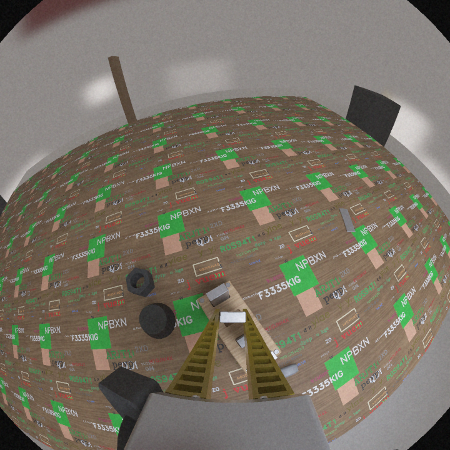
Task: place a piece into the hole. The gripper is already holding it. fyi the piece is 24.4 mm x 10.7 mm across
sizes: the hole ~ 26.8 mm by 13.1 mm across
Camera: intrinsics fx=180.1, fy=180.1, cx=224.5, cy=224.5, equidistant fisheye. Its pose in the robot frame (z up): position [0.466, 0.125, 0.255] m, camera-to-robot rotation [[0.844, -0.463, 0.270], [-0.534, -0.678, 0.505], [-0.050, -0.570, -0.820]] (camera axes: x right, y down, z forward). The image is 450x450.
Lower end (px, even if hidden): x=229, y=315
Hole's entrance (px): x=232, y=318
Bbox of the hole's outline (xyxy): [221, 308, 244, 327]
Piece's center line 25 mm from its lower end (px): x=231, y=316
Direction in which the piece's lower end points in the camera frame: [-0.03, 0.45, 0.89]
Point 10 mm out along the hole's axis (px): x=232, y=317

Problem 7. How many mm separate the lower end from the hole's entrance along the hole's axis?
Hard to tell when looking along the axis: roughly 0 to 18 mm. A side view would help.
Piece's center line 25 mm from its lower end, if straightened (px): x=229, y=313
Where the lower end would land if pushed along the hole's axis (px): x=230, y=316

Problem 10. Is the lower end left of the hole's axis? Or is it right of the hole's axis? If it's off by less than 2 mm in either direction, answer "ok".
Left

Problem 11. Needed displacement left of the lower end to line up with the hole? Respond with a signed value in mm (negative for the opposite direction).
-3.3

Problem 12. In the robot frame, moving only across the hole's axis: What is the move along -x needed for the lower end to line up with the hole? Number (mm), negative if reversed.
-1.5

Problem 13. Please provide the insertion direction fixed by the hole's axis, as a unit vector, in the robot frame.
[0.00, 0.00, -1.00]

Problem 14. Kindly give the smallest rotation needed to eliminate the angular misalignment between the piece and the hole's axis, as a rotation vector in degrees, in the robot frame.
[-9, 1, 0]

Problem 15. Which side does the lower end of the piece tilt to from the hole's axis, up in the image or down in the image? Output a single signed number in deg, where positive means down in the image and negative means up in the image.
-8

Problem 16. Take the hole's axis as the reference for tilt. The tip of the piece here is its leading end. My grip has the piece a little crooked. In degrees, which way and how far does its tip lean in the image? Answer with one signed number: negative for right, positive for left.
4°

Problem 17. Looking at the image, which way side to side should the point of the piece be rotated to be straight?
Right

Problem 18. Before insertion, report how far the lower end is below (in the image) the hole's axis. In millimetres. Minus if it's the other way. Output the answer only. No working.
-2.3

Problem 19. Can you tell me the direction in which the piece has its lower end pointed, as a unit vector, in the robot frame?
[0.01, 0.16, -0.99]

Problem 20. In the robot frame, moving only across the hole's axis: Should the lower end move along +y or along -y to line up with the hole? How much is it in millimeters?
3.7 mm -y

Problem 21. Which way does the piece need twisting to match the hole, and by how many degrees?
Counterclockwise, 34°

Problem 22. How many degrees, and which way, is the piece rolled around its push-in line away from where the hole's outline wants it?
34° clockwise.
